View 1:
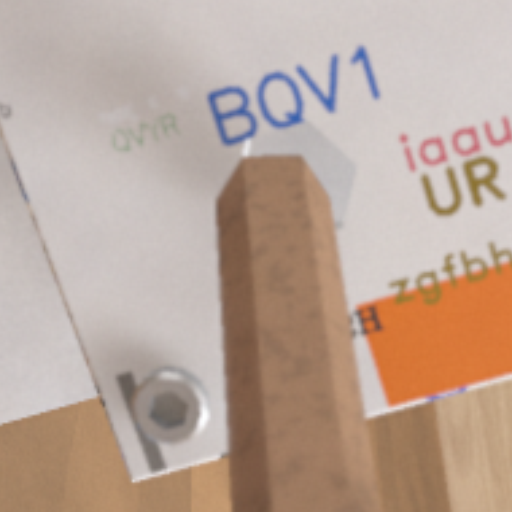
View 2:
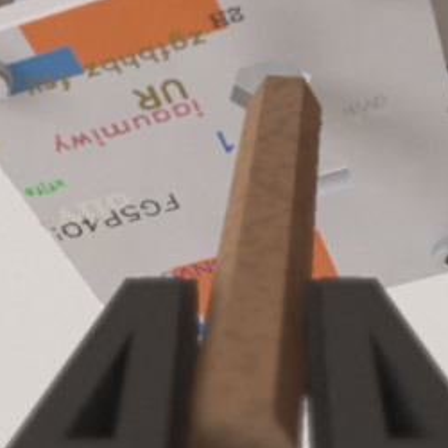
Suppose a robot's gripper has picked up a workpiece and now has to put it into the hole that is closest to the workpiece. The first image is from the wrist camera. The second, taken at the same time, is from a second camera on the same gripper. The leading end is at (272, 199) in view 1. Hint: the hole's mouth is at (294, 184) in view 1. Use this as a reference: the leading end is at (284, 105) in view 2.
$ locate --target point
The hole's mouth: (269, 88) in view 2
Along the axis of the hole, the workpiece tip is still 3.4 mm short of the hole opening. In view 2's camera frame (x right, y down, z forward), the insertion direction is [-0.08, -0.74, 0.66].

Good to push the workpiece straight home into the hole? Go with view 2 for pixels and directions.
Not yet. Tilt the workpiece's tail end 7° right and 20° farther from the camera, pivoting on its leading end. Roll it 18° counterclockwise, as seen from its tail end. Move the workpiece 1.3 mm left. Then guide it straight in.
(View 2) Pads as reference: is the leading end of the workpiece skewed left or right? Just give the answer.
Right
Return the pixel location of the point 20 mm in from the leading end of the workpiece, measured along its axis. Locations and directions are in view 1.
(290, 363)
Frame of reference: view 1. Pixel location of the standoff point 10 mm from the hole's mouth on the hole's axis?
(280, 213)
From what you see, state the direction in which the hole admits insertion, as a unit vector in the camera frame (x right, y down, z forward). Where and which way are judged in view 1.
[0.08, -0.32, 0.94]
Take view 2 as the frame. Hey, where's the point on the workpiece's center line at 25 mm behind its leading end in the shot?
(269, 220)
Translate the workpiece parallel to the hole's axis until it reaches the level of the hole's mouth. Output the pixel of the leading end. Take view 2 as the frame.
(281, 84)
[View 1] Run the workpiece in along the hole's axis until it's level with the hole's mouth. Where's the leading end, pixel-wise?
(277, 189)
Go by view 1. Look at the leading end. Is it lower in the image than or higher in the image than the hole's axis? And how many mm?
0.4 mm lower
